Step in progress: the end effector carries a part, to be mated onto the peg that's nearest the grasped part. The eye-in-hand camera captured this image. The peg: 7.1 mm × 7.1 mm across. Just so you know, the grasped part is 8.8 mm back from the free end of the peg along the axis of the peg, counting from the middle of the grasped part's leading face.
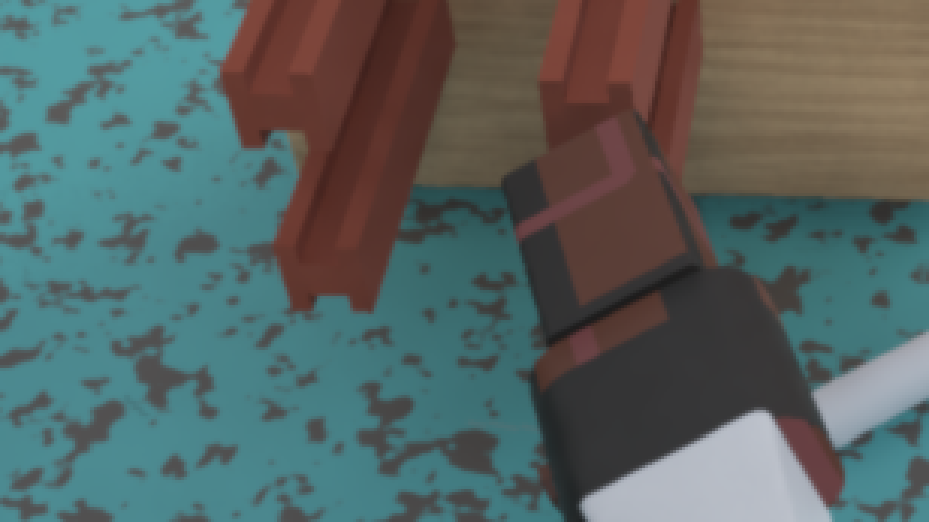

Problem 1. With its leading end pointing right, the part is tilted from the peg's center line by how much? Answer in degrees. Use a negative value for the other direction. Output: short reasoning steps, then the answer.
Leading end at (600, 196)
30 mm back along its center line: (695, 470)
If it were straight, that would be at (534, 504)
The difference has a component of 147.5 px right
At about 16.08 px/mm, that's 147.5 / 16.08 = 9.2 mm
Its rear end leans asin(9.2 / 30) = 18° that way, so its leading end points left
Final answer: -18
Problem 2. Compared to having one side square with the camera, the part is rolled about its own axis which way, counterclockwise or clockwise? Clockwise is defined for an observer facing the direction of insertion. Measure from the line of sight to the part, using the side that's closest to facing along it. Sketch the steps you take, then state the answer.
Across its leading end, its midline runs from (532, 232) to (668, 160)
Square to the camera, that would run from (527, 221) to (673, 171)
So it's rolled about 11° counterclockwise
Final answer: Counterclockwise
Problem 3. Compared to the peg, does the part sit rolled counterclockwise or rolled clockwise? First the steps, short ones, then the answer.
Across its leading end, its midline runs from (532, 232) to (668, 160)
Matched to the peg, that would run from (524, 210) to (675, 182)
So it's rolled about 21° counterclockwise
Final answer: Counterclockwise
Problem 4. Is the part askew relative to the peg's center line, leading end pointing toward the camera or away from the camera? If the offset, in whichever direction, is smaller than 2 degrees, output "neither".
Away
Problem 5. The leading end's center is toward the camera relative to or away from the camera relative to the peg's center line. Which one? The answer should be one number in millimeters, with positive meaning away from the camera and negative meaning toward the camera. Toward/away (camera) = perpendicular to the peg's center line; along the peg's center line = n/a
-0.6
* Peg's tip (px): (589, 121)
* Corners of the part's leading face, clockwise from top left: (495, 177), (635, 102), (700, 214), (568, 283)
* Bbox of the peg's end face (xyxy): [538, 80, 639, 159]
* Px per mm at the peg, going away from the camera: 10.6
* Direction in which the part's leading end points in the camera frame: [-0.26, -0.70, 0.66]
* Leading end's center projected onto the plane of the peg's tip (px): (616, 121)
